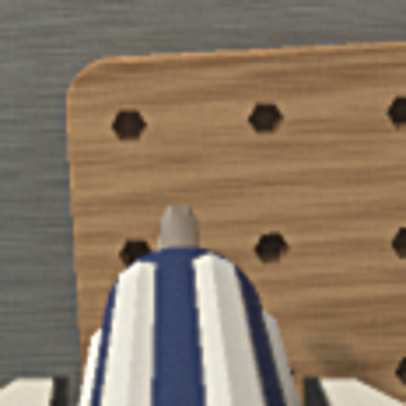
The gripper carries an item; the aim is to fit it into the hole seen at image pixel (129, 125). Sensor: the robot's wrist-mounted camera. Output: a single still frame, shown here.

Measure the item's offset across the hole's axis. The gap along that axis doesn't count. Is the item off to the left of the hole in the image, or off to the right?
It's off to the right.

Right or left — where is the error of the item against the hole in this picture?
Right

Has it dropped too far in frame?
Yes

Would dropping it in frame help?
No

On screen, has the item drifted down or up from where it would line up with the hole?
Down
